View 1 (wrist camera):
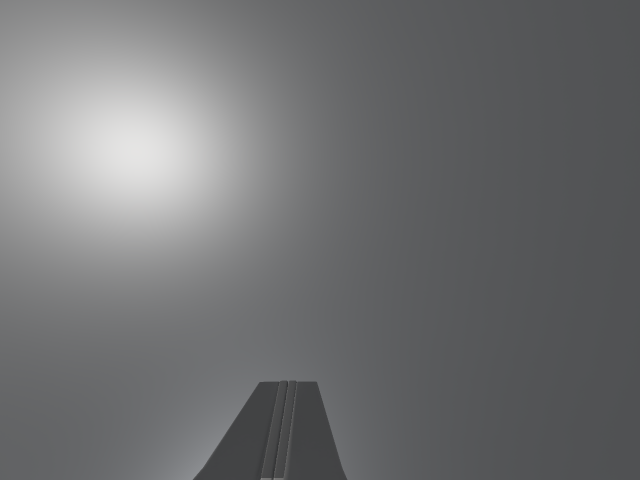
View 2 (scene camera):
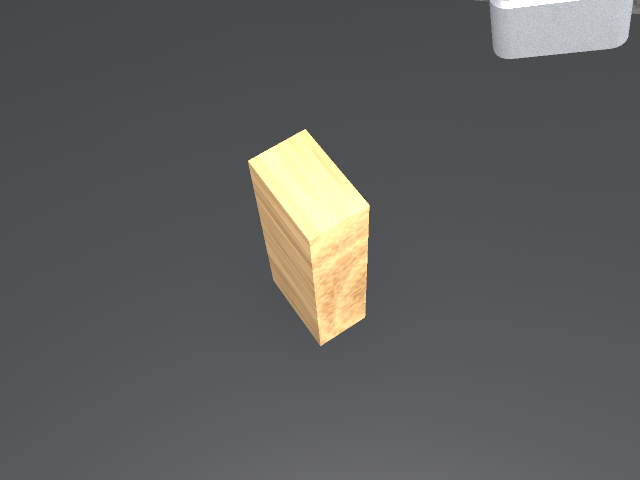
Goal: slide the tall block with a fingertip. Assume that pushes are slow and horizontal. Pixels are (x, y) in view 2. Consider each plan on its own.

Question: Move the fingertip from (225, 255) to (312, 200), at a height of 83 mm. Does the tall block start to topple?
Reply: Yes.

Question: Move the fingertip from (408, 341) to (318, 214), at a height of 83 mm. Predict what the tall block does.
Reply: It starts to tip over.
